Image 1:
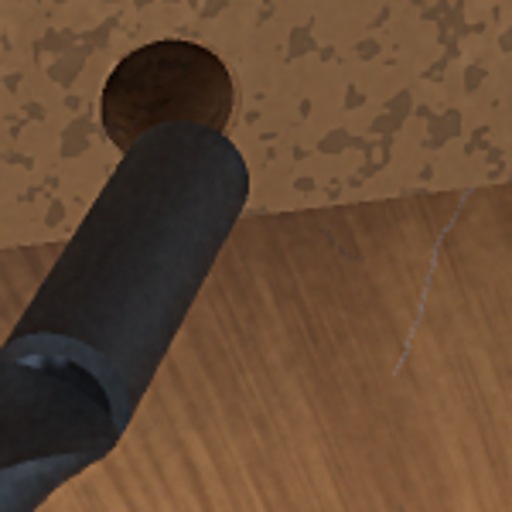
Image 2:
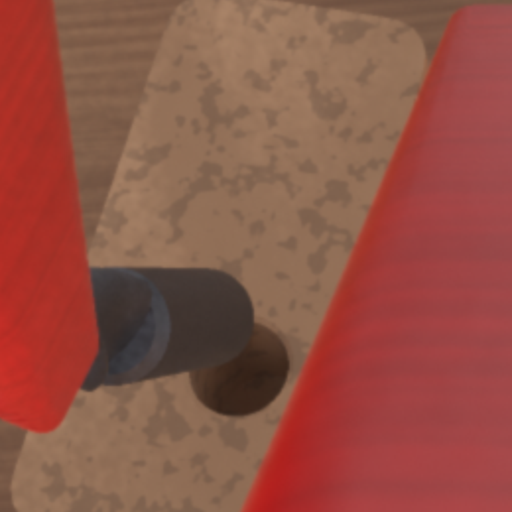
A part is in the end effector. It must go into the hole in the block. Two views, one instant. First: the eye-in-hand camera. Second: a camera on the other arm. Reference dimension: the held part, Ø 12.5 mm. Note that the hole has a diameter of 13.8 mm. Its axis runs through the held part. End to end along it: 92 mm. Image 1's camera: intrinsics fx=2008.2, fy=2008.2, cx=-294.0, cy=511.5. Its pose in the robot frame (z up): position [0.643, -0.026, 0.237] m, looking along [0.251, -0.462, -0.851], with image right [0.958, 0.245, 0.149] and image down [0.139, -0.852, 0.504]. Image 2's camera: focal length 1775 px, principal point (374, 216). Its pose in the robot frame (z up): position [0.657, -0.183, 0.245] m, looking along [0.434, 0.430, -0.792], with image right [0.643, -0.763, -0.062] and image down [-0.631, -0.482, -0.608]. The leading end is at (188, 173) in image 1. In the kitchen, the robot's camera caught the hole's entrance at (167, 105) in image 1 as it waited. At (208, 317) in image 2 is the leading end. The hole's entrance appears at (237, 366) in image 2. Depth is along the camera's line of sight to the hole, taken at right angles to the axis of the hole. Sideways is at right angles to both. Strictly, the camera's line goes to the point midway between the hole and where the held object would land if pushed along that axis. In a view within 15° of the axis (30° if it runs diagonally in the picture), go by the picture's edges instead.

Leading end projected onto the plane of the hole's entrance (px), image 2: (235, 366)
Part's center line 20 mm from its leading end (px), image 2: (165, 321)
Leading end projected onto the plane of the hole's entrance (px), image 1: (166, 103)
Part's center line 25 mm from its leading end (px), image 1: (111, 304)
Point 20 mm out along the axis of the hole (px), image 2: (207, 311)
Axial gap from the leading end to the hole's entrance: 1.82 cm
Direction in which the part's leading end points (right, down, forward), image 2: [0.16, 0.03, 0.99]
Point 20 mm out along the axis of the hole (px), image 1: (192, 182)
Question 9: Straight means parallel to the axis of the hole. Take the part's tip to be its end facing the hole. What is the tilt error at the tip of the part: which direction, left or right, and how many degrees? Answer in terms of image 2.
Right, 13°
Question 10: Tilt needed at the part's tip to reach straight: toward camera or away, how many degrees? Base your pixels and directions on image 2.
Toward, 19°
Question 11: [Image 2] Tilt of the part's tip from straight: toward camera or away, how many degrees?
Away, 19°
